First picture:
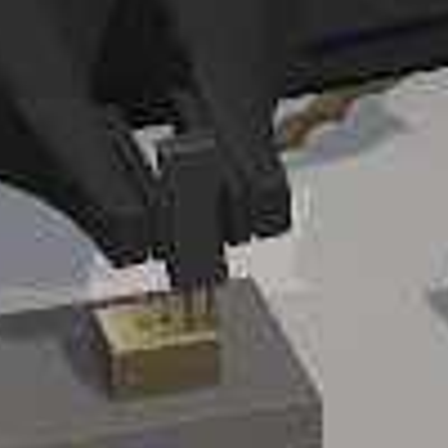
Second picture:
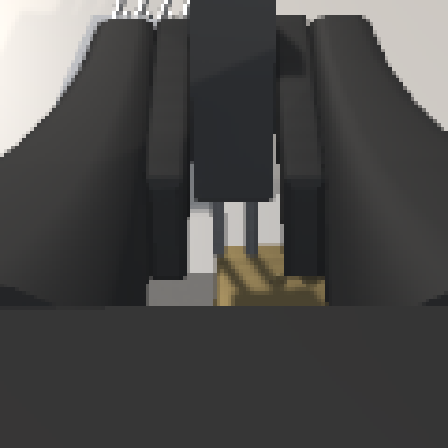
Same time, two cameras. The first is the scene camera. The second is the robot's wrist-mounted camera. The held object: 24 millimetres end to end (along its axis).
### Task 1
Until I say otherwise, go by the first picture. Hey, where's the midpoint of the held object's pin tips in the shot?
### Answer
[201, 327]
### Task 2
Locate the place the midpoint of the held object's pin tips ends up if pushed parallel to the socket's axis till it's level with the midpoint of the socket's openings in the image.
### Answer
[201, 329]
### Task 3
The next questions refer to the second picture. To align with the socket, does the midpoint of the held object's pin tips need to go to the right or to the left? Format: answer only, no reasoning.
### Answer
right
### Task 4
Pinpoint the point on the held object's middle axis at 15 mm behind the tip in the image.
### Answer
[233, 84]
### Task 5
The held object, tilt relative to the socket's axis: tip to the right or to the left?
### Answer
left
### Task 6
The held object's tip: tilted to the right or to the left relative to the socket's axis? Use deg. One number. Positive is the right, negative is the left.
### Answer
-3
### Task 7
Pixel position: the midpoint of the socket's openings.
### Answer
[294, 279]
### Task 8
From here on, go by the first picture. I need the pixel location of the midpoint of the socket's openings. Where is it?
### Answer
[154, 321]
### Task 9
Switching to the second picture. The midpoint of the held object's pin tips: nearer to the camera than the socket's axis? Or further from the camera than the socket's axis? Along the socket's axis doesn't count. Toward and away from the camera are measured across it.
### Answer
further
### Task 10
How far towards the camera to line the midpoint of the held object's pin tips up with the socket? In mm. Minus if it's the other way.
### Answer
3
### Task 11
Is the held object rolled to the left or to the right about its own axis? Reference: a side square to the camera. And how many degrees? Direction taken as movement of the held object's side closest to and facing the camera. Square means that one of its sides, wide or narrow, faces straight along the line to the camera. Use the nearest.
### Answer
Hard to tell from this view: probably between 4 deg left and 26 deg right. A closer look or another angle would help.
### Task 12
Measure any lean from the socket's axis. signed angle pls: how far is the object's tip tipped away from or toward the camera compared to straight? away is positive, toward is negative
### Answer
-2°
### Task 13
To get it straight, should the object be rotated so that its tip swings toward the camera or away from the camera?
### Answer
Away from the camera
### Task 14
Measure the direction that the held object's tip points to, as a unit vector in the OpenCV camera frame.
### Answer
[0.05, 0.88, 0.48]
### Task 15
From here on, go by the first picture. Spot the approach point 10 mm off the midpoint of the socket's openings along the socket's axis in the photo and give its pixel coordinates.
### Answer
[151, 242]
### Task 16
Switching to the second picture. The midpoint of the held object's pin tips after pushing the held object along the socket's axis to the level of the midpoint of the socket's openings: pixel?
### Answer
[235, 255]
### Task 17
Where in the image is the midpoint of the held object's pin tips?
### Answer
[235, 252]
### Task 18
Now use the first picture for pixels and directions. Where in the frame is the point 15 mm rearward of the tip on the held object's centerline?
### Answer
[192, 210]
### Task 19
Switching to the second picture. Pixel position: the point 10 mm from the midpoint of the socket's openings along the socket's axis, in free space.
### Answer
[289, 170]
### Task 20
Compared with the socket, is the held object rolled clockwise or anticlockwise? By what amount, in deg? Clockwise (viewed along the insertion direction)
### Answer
Can't tell exactly from this view: probably between 11 deg clockwise and 19 deg anticlockwise. A closer look or another angle would help.
